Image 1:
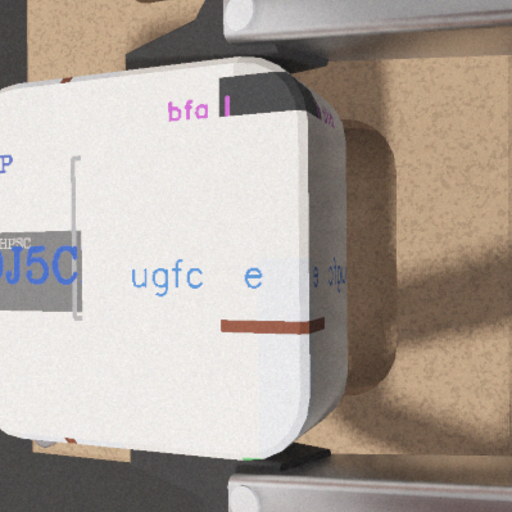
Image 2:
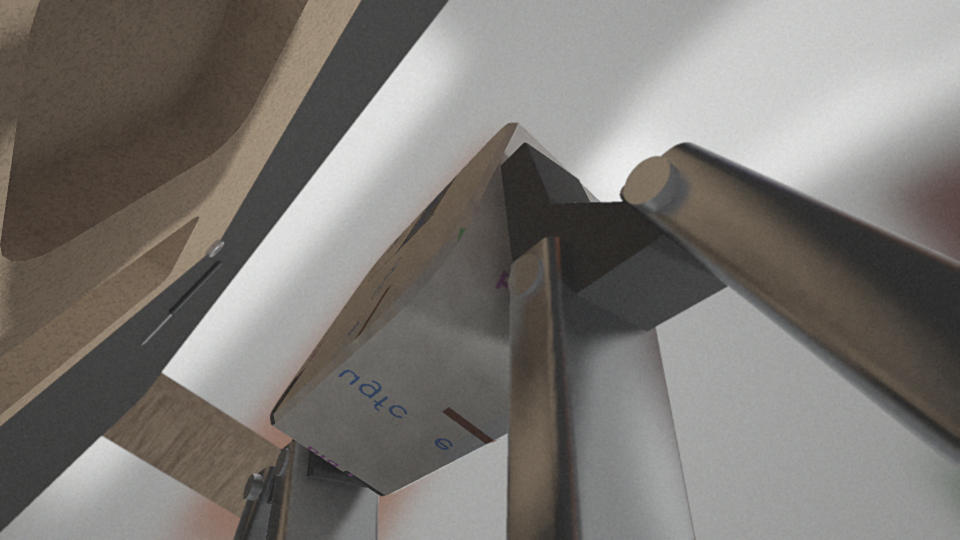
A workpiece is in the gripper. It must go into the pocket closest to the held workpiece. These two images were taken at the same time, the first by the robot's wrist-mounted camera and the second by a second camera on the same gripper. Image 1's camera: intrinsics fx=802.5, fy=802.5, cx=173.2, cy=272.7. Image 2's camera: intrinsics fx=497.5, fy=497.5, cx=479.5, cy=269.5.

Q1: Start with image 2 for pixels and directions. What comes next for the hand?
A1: It's lined up and straight, so push it straight in.
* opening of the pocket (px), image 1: (260, 258)
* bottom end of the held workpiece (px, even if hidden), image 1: (188, 259)
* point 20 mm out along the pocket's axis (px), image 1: (226, 259)
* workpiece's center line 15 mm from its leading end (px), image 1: (147, 260)
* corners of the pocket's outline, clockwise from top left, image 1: (140, 135), (395, 114), (397, 399), (143, 384)
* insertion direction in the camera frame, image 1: [0.42, -0.02, 0.91]
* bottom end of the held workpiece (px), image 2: (394, 260)
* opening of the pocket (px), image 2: (187, 85)
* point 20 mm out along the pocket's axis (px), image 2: (296, 173)
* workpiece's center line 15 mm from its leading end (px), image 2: (461, 314)
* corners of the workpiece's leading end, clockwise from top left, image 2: (517, 111), (434, 266), (256, 430), (377, 258)
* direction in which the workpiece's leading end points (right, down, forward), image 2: [-0.74, -0.63, -0.24]
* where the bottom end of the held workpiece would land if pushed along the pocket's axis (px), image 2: (180, 88)
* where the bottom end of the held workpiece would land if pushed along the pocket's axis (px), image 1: (267, 259)
